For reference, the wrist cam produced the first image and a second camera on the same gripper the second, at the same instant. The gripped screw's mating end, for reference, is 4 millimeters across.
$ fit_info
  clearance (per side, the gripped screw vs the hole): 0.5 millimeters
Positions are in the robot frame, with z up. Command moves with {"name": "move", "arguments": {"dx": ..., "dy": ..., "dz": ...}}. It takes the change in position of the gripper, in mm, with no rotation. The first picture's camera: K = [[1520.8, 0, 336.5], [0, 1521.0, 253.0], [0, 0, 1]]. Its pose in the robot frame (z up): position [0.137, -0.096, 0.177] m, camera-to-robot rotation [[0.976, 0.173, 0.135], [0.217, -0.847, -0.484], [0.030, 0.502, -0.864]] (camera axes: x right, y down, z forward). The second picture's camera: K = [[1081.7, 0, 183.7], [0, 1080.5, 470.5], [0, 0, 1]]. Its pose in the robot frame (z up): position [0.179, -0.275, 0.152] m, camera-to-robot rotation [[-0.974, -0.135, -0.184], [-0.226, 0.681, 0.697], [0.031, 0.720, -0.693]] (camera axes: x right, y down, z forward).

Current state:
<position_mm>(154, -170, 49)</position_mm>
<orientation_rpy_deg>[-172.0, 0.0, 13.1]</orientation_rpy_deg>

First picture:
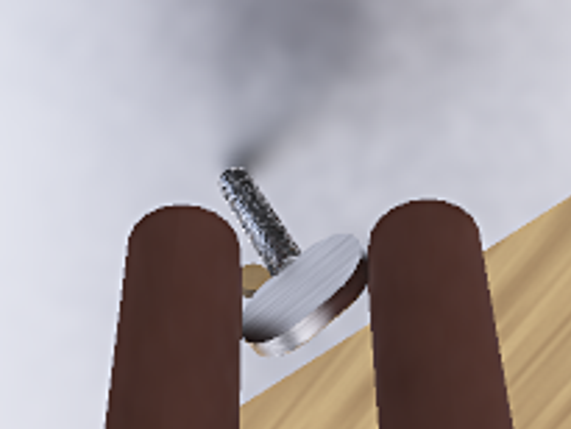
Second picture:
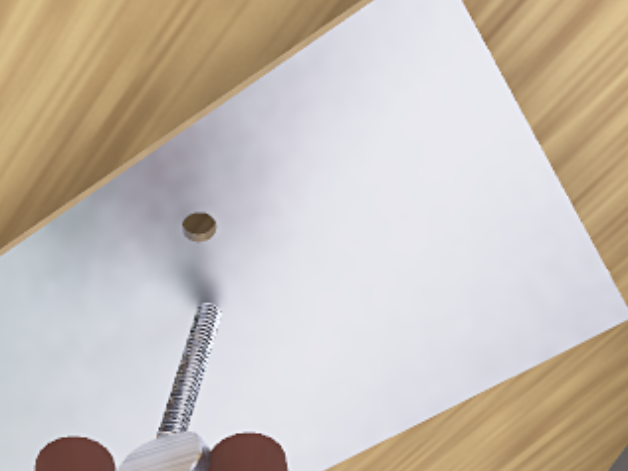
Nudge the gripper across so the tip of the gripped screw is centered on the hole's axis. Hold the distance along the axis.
{"name": "move", "arguments": {"dx": 5, "dy": -14, "dz": 0}}
